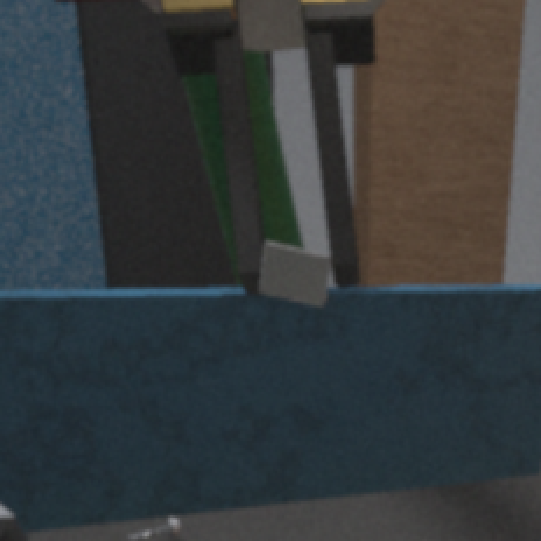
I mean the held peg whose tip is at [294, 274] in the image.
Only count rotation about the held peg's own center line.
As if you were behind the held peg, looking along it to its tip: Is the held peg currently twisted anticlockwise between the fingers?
yes
